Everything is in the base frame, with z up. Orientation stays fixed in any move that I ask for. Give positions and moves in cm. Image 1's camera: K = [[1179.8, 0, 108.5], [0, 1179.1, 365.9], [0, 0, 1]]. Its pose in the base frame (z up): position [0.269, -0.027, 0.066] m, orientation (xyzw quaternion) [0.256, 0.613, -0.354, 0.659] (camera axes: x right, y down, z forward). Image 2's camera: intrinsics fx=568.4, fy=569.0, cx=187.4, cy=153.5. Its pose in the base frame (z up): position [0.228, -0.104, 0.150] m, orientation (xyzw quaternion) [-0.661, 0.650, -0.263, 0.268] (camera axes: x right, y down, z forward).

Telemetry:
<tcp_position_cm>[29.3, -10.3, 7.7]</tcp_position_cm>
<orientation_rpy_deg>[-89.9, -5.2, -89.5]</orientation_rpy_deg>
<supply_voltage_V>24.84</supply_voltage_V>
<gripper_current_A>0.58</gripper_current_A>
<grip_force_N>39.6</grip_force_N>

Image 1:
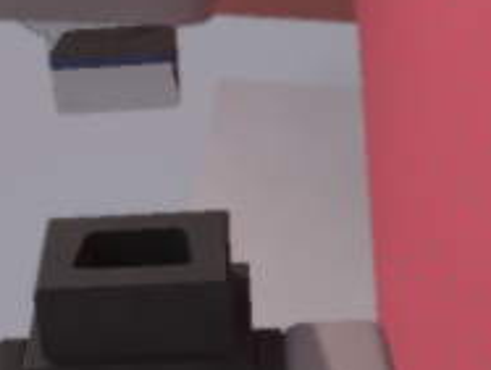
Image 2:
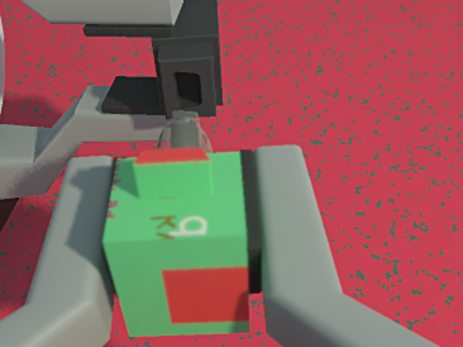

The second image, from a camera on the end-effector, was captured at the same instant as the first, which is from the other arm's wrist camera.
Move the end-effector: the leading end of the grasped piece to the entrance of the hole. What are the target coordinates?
[30.5, -10.3, 7.6]
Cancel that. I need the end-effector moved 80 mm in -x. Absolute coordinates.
[21.3, -10.3, 7.7]
